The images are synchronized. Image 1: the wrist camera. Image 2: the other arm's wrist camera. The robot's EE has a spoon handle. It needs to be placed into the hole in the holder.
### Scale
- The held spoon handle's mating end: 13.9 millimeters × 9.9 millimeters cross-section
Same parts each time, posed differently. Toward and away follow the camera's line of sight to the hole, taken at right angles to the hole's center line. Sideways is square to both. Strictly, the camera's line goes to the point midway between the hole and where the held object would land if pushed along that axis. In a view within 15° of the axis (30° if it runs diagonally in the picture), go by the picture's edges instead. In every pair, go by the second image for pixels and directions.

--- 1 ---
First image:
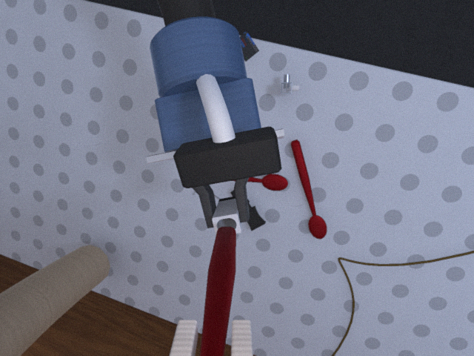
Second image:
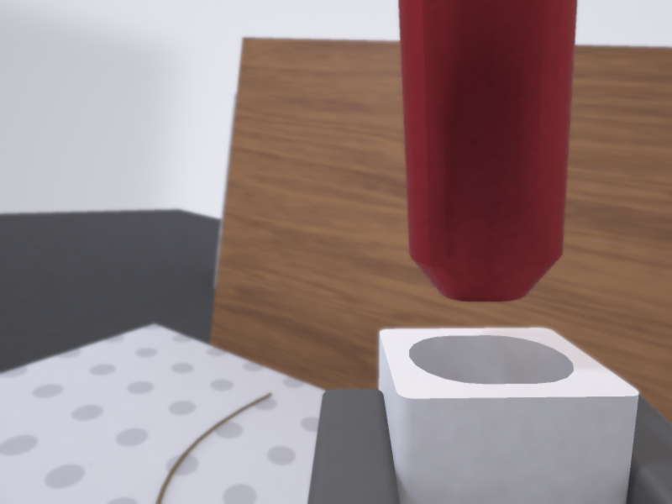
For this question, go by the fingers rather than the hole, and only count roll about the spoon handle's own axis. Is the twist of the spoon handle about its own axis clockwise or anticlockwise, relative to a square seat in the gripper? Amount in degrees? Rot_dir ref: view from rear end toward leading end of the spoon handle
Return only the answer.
0 degrees

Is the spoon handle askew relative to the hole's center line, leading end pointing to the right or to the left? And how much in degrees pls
2 degrees right

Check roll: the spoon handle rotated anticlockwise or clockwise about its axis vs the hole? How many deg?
12 degrees clockwise

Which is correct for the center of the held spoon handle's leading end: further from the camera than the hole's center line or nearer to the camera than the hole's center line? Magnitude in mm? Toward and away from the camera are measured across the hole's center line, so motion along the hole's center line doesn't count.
1.8 mm further

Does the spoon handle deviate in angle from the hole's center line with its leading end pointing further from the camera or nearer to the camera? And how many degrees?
8 degrees further

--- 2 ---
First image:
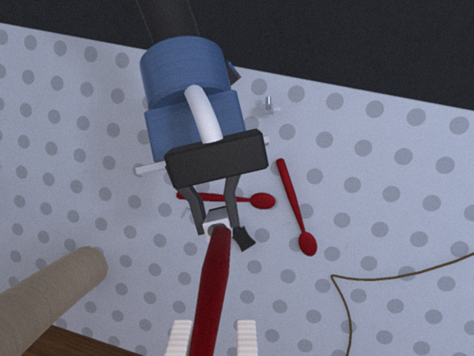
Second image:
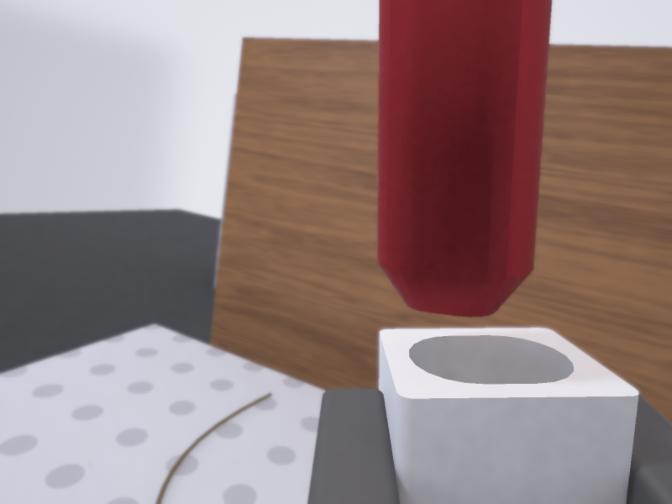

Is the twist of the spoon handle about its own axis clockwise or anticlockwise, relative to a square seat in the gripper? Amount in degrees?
11 degrees clockwise

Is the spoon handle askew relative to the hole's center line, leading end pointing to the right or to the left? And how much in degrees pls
0 degrees

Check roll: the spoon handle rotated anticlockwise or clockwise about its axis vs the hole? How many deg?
25 degrees clockwise

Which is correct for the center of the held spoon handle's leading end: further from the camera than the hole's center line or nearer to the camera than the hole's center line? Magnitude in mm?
1.5 mm nearer

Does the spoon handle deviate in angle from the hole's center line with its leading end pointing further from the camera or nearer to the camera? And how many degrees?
0 degrees

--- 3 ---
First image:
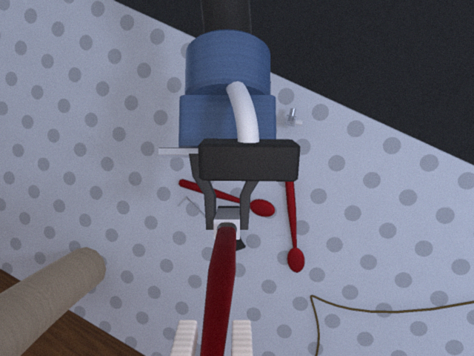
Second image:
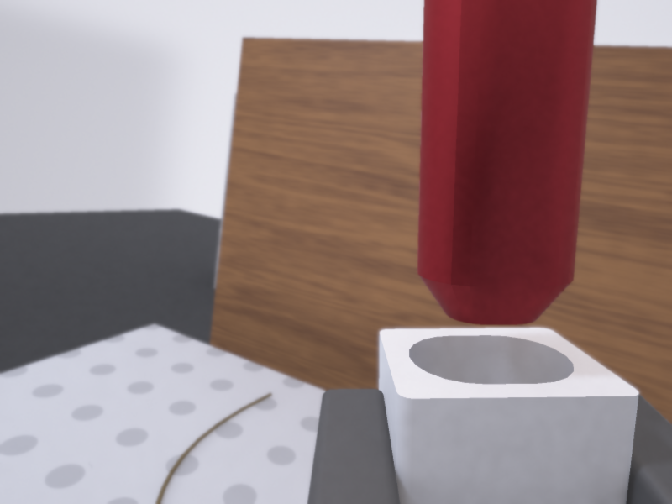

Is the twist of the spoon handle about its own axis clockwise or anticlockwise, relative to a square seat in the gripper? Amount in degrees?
0 degrees

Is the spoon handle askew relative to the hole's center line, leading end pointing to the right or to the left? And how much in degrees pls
0 degrees

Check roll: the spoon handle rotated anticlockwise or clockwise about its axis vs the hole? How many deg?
0 degrees

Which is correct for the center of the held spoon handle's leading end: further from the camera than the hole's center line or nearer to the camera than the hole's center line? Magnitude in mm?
0.0 mm

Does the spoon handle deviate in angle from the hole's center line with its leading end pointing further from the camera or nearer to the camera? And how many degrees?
0 degrees

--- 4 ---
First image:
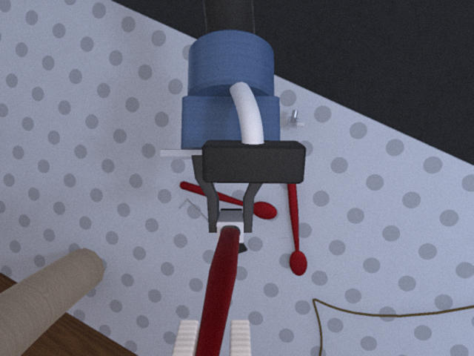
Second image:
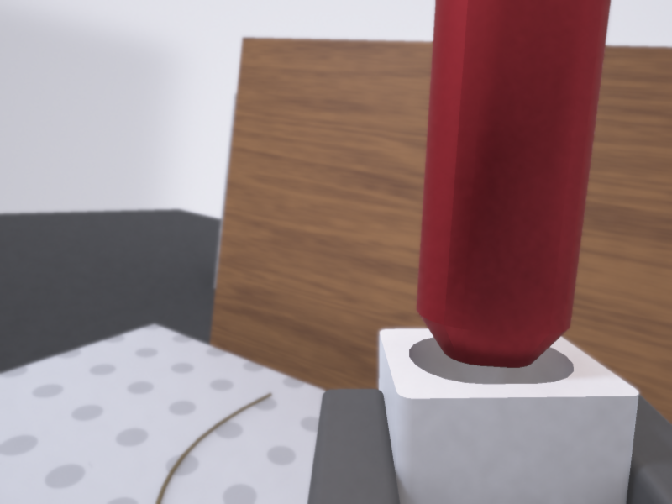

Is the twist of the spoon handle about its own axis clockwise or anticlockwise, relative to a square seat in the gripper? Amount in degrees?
5 degrees clockwise

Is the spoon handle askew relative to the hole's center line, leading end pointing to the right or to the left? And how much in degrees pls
2 degrees left

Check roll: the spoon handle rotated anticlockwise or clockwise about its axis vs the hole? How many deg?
5 degrees clockwise

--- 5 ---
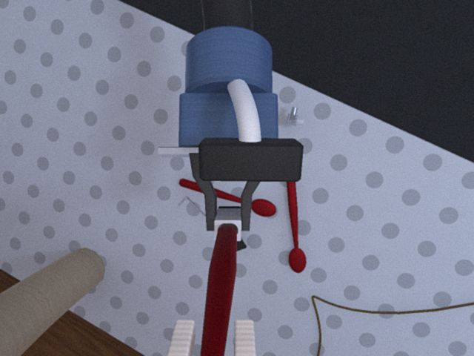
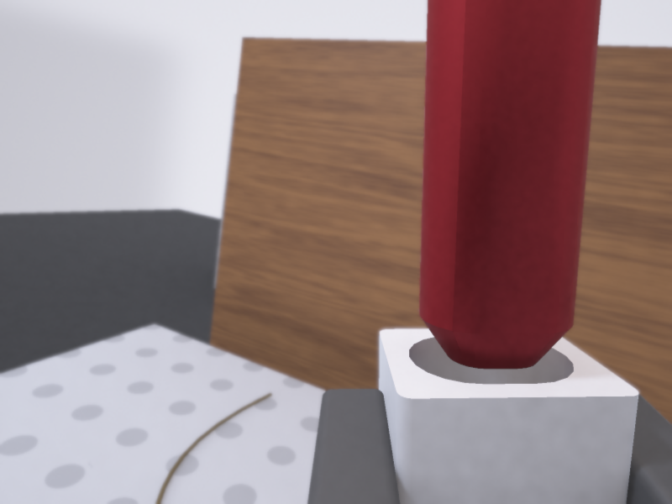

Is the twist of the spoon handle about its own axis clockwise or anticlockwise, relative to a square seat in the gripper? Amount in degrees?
0 degrees

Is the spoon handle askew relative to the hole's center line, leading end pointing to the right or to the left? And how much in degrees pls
0 degrees

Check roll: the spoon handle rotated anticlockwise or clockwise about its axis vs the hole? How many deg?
0 degrees

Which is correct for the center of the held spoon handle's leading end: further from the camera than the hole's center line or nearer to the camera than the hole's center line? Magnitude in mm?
0.1 mm nearer

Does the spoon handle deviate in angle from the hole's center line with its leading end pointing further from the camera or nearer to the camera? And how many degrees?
0 degrees

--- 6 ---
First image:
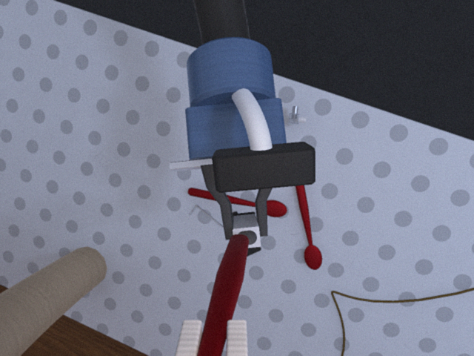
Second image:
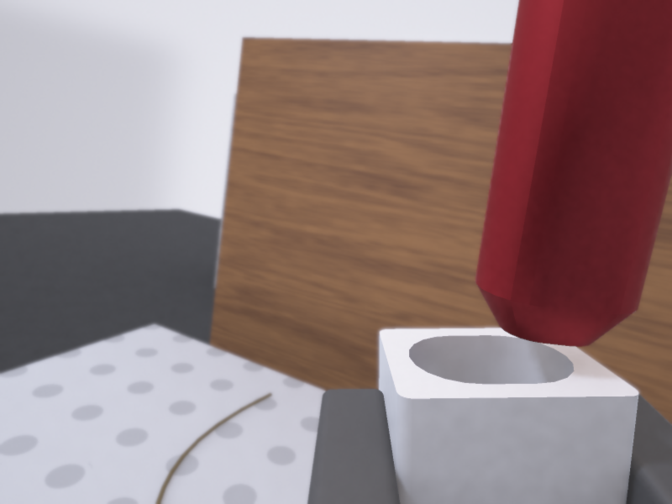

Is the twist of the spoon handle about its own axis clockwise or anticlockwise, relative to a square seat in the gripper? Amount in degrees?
0 degrees

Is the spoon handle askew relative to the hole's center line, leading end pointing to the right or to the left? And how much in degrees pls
6 degrees left

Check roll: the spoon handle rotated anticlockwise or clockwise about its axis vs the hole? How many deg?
6 degrees clockwise

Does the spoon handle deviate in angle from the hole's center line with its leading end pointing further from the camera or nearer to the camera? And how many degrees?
2 degrees further
